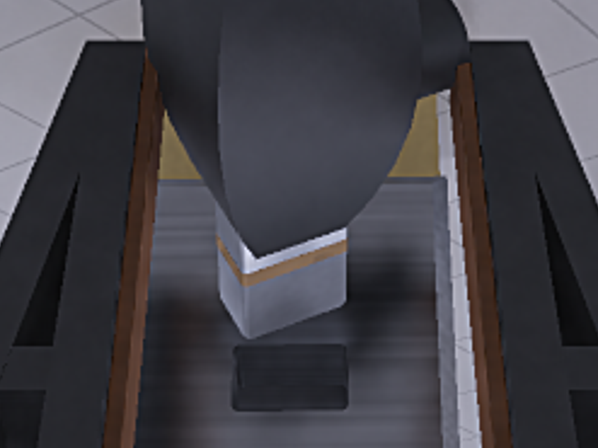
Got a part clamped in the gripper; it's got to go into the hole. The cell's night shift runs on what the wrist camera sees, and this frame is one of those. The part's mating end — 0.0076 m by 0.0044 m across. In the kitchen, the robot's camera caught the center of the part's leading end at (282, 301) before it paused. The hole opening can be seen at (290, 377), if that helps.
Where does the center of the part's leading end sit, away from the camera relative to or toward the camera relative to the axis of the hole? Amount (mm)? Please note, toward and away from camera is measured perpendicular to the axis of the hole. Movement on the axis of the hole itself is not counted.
away, 4.5 mm
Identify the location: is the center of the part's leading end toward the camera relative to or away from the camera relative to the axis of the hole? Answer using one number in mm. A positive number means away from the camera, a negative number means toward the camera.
4.5
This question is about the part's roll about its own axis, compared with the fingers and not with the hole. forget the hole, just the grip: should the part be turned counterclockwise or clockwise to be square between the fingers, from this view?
clockwise
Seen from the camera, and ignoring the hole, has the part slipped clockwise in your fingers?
No
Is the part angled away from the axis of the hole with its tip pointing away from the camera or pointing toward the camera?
toward
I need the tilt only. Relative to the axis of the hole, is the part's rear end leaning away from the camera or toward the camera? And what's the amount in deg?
away, 20°
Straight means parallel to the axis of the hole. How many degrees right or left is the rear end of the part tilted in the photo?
3° right.
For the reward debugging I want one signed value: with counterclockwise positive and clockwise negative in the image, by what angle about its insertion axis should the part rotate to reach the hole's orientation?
-26°
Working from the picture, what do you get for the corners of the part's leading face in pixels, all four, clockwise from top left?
(218, 297), (318, 261), (347, 304), (245, 342)
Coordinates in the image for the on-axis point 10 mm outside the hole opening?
(285, 321)
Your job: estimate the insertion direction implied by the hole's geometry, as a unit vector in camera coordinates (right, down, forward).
[0.02, 0.49, 0.87]
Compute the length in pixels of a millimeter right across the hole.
14.8
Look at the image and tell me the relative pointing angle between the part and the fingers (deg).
90°
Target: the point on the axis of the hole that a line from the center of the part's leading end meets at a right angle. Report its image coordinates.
(289, 364)
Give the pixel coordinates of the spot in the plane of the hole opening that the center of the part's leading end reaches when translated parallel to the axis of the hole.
(283, 314)
